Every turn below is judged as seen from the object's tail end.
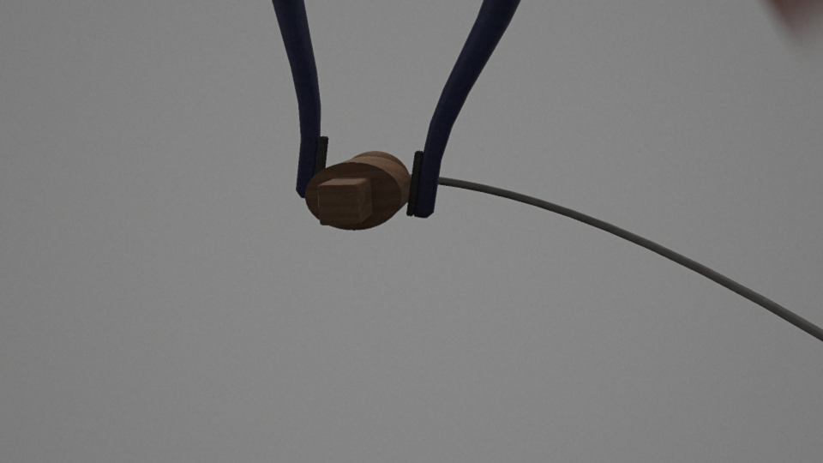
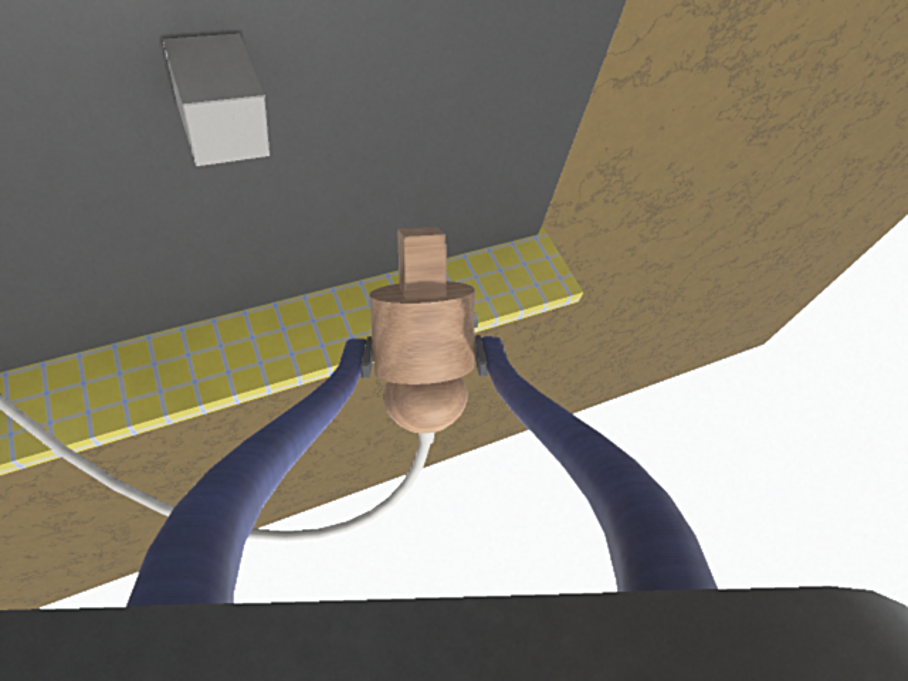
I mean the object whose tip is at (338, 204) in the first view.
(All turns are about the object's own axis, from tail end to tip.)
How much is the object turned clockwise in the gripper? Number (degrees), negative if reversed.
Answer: +10
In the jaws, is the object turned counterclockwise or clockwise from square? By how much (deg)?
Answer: 10° clockwise
